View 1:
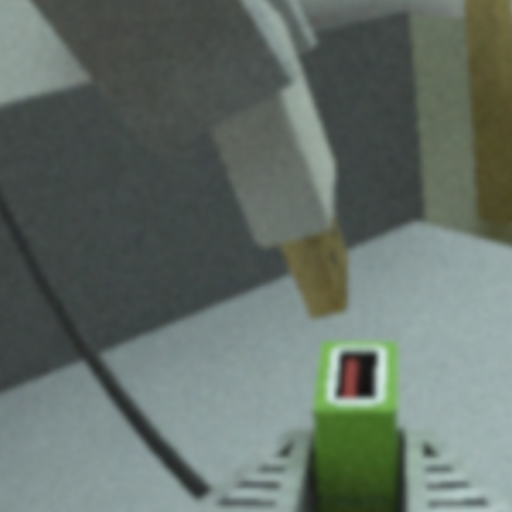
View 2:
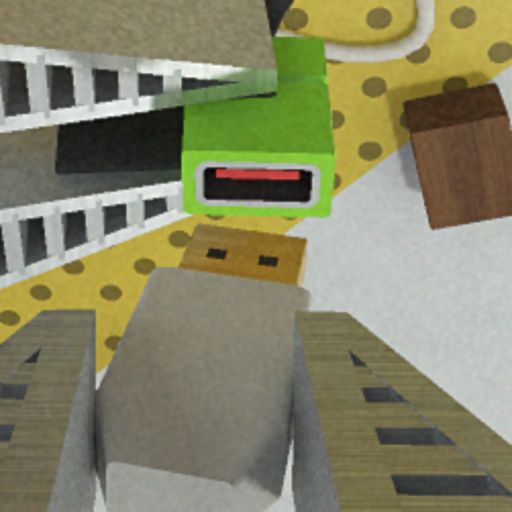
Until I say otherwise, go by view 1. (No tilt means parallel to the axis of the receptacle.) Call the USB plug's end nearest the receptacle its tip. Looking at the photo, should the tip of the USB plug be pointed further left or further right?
It should be pointed further left.

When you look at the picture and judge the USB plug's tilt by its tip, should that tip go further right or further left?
The tip should go further left.

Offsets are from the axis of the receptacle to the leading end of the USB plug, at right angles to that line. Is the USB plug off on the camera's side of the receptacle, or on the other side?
the camera's side

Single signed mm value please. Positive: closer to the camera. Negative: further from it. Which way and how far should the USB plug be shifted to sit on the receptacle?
-0.7

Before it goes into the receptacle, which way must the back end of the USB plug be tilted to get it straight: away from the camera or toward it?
The back end must be tilted 10° away from the camera.

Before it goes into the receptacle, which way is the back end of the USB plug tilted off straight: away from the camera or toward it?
The back end is tilted 10° toward the camera.

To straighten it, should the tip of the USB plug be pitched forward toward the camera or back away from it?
The tip should be pitched forward toward the camera.

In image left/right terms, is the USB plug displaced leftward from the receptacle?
Yes
